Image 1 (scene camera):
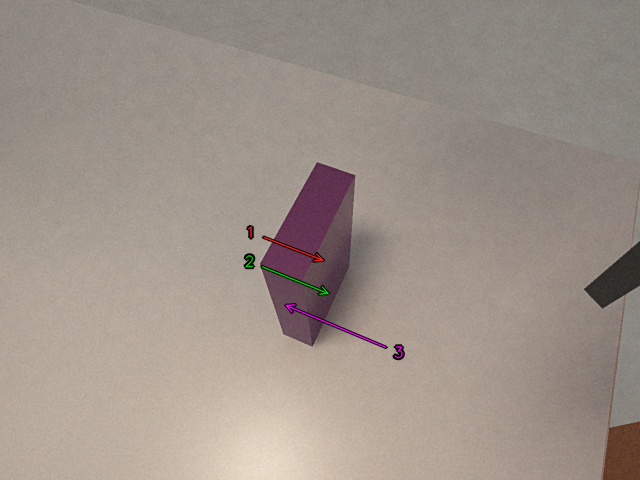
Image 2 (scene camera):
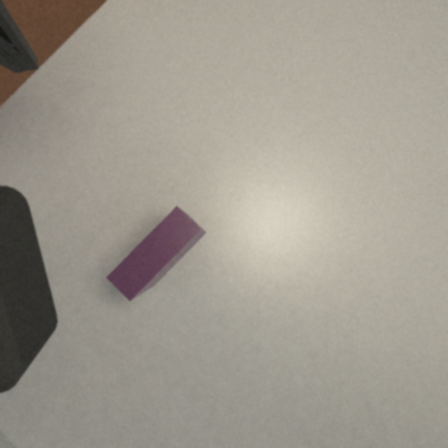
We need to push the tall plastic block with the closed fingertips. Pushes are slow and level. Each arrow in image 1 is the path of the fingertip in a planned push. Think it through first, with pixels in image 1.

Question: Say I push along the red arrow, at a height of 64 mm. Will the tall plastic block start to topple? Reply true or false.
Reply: Center of mass: (314, 265)
Path: (263, 237) to (322, 260)
The push is 64 mm up, and the edge of the base is 10 mm past the center of mass.
Tipping takes table friction over about 0.2, and most tables have more.
Answer: true
